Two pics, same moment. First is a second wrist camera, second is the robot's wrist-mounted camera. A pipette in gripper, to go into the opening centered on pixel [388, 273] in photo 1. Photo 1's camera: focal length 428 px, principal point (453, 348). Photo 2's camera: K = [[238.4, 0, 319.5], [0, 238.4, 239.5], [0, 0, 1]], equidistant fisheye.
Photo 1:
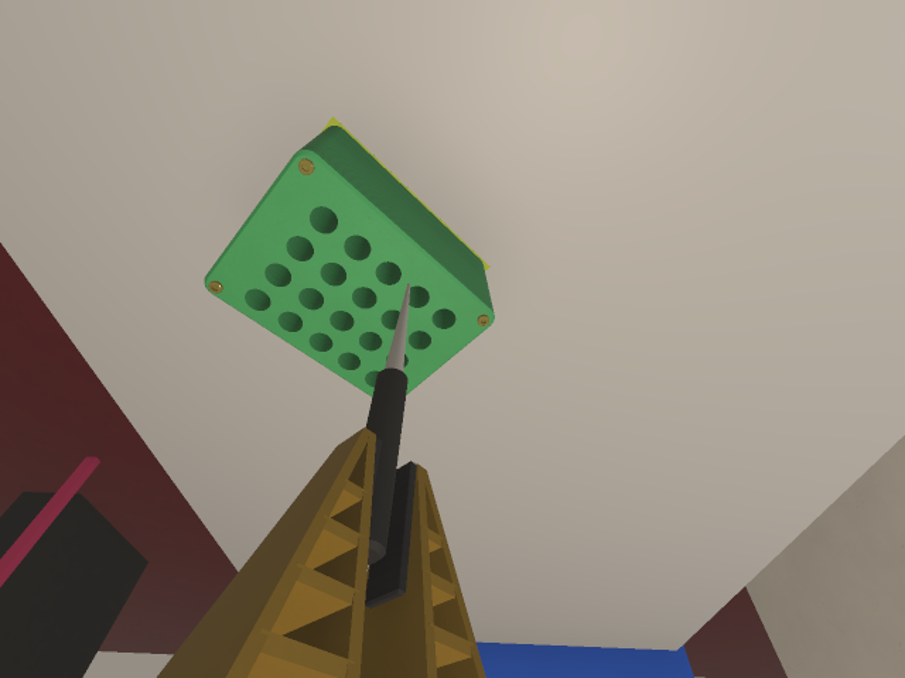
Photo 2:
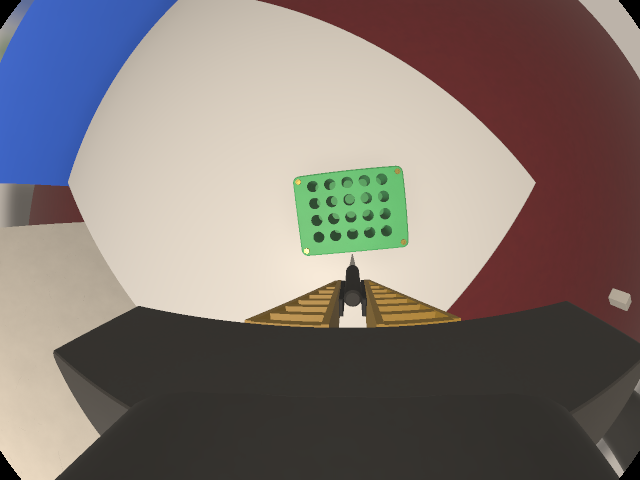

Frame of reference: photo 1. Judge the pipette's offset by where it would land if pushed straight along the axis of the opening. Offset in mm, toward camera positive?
10.2 mm
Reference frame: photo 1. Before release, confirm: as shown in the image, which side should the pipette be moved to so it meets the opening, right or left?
Left
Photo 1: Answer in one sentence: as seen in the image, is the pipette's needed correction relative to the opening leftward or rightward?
Its needed correction is leftward.
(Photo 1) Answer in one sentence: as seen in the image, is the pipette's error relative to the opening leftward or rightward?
Its error is rightward.
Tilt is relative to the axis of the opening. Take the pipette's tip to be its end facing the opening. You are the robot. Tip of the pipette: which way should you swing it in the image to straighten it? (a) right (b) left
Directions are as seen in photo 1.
b
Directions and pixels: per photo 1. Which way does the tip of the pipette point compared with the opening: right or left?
Right
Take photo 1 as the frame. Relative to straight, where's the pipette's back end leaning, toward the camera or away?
It's leaning away from the camera.
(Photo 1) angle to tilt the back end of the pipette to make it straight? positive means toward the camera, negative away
+2°
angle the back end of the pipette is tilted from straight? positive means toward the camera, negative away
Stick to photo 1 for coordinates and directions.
-2°
